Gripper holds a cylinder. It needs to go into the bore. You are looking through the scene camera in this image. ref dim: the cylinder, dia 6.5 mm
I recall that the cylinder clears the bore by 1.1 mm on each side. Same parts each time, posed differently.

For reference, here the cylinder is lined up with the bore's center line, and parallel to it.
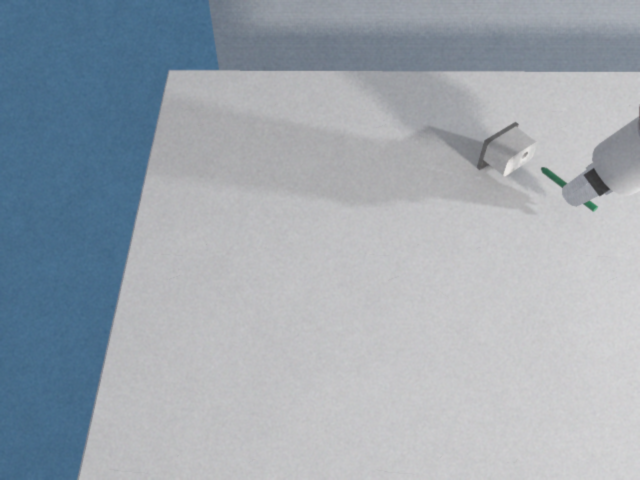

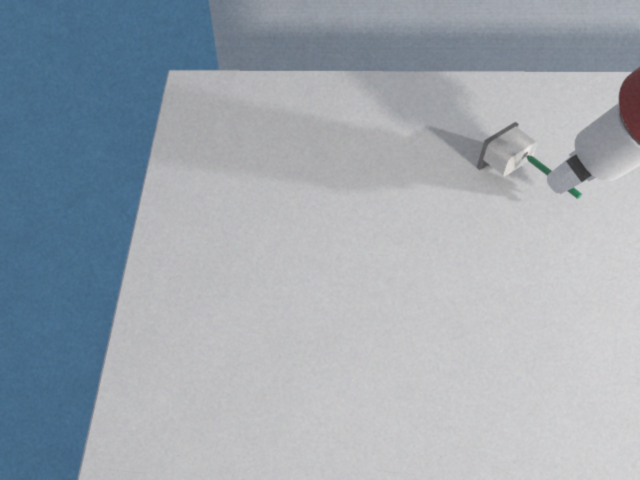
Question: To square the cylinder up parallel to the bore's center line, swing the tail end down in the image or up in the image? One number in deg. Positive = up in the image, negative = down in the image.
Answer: 0
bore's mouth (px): (524, 155)
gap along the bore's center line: 2.3 mm

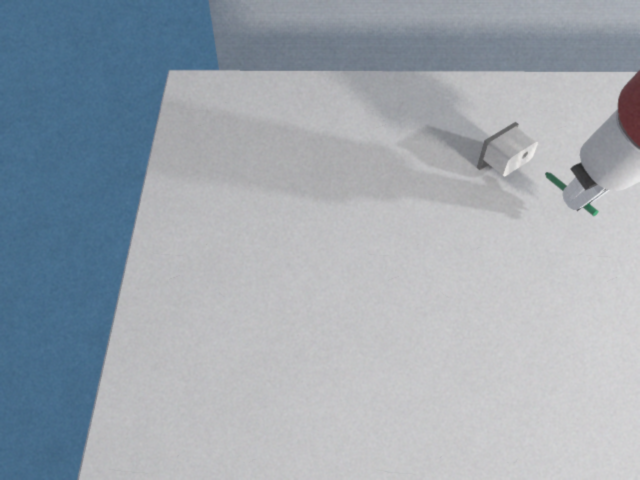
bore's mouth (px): (524, 155)
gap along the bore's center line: 26.7 mm

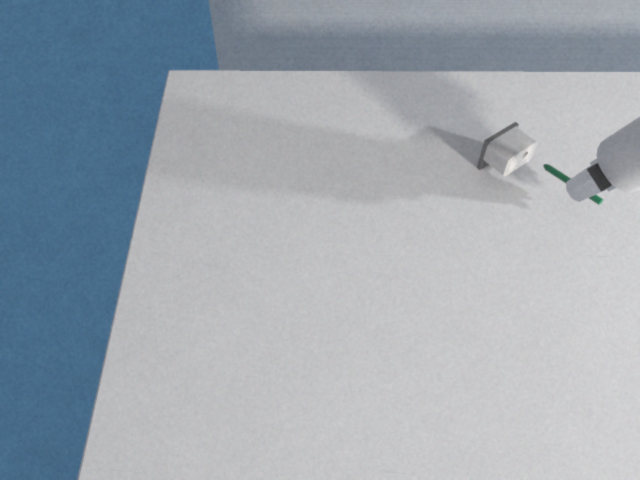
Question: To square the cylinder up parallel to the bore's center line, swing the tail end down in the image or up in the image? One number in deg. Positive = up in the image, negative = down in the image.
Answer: -4
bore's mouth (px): (524, 155)
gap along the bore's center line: 20.1 mm
